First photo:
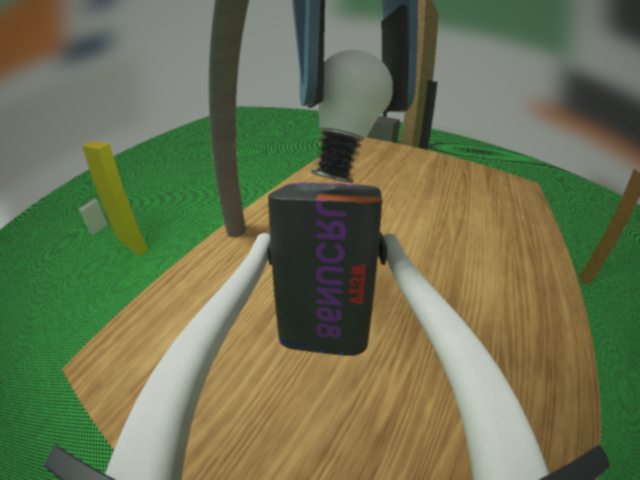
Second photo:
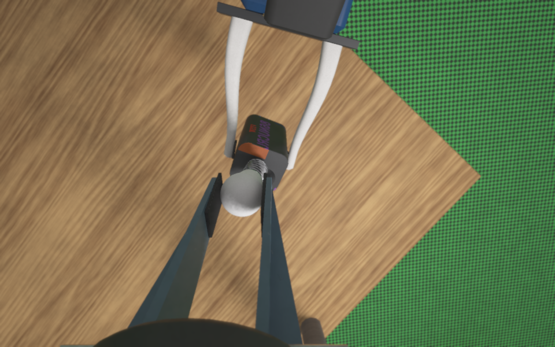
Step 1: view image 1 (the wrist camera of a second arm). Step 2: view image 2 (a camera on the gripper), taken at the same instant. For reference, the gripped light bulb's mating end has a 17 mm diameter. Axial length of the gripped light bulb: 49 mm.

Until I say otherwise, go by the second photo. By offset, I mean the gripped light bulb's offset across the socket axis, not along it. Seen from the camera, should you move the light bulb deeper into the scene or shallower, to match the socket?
Deeper
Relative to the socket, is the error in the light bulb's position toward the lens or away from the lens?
Toward the lens
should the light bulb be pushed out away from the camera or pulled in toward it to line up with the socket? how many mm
pushed out away from the camera, 11.3 mm
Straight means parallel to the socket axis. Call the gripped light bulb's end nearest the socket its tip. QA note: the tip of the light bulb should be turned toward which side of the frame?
Left
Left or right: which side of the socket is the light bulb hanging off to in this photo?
left
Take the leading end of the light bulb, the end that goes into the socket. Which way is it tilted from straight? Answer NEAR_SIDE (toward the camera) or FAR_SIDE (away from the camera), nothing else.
NEAR_SIDE
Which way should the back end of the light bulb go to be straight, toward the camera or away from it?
Toward the camera, by 2°.
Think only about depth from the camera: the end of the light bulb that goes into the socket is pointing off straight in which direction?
Toward the camera
